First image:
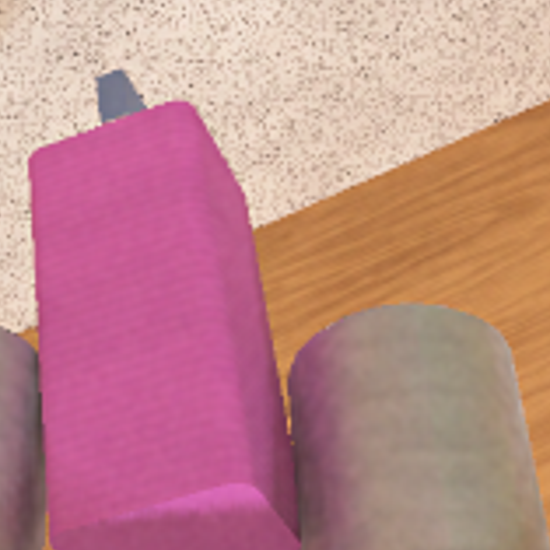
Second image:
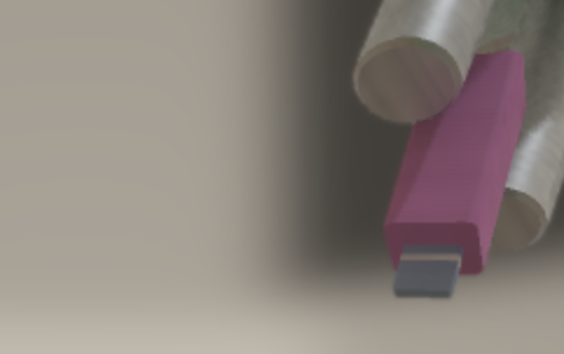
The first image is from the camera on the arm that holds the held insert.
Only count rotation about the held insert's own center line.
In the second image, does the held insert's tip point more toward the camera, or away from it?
Toward
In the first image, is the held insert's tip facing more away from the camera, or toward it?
Away
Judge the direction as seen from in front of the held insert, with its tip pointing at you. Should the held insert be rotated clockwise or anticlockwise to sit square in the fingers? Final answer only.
Anticlockwise
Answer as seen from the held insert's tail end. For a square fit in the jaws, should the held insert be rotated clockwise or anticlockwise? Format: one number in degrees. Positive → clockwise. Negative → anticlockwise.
22
